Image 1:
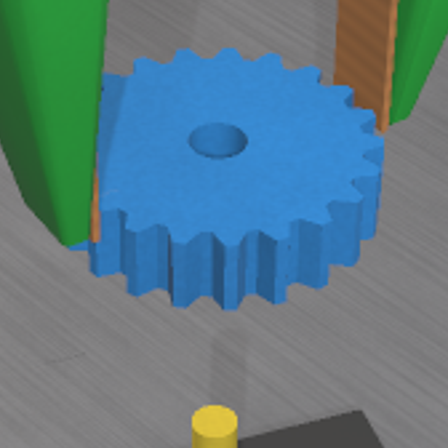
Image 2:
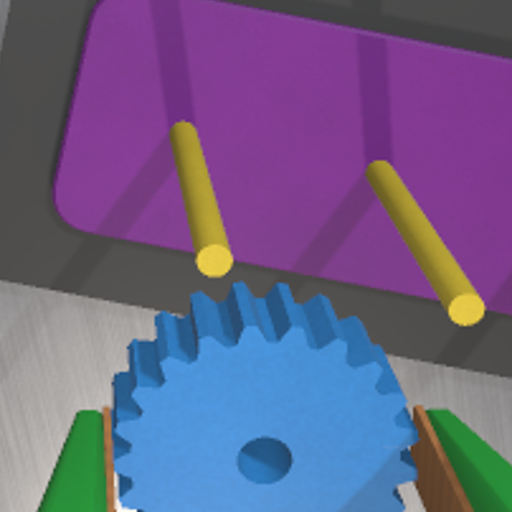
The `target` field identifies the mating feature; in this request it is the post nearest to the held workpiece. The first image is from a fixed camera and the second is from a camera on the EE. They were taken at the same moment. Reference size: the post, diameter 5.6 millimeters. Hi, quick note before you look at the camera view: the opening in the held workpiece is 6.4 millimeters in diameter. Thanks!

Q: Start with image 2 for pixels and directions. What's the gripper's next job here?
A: It's lined up and straight, so slide it straight on.
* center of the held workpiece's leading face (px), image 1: [217, 203]
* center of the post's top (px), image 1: [214, 421]
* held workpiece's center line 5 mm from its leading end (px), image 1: [217, 167]
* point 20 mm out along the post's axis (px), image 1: [215, 295]
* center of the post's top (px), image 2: [214, 260]
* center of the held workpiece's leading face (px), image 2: [251, 409]
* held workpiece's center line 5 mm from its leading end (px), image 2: [259, 438]
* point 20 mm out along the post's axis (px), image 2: [234, 341]
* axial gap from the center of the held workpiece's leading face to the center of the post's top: 33.3 mm
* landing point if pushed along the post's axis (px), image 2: [214, 260]
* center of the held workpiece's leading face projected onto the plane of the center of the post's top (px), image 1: [214, 421]
